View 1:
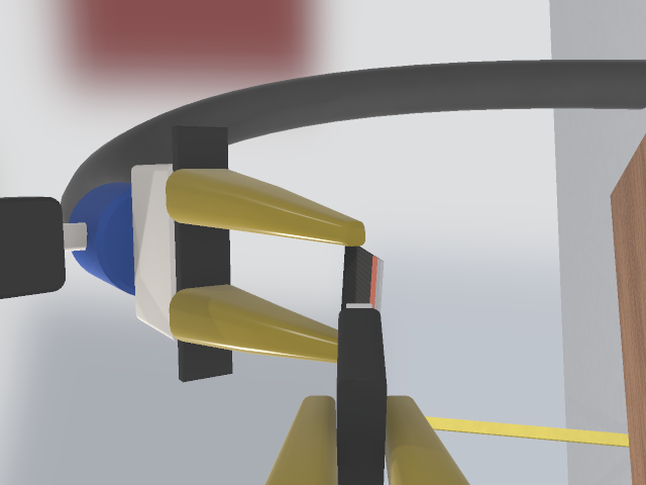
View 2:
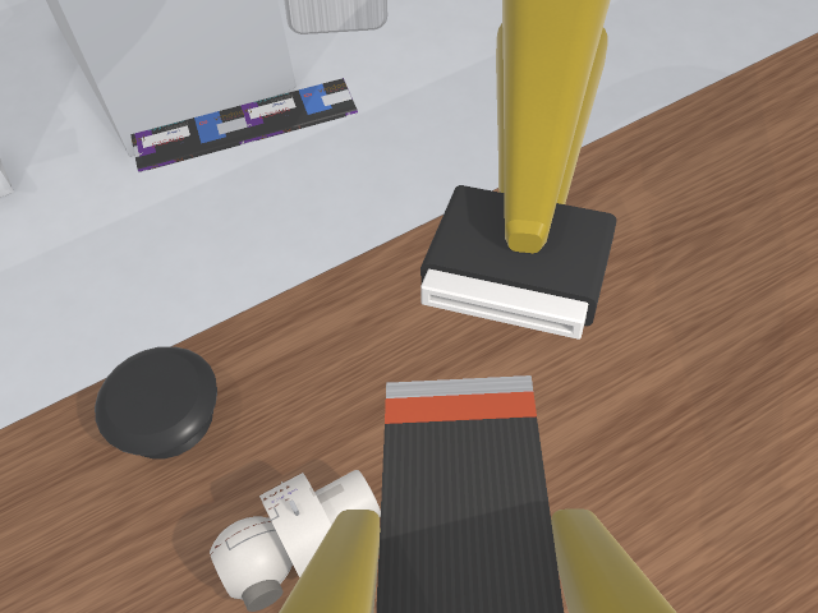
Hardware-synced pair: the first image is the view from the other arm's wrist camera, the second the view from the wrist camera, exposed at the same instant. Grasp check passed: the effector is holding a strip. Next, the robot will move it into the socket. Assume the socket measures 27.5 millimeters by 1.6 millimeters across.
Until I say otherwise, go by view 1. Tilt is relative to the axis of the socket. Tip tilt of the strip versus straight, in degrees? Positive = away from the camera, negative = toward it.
-17°
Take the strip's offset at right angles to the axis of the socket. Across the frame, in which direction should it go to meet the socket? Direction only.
left
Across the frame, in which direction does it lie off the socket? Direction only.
right
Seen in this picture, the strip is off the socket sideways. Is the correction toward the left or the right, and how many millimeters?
Toward the left, 5.1 mm
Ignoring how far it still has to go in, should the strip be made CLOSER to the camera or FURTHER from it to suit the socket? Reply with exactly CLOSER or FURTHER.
FURTHER
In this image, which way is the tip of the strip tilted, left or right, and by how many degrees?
Right, 10 degrees
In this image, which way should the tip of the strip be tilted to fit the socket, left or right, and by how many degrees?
Left, 10 degrees
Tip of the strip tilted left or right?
Right
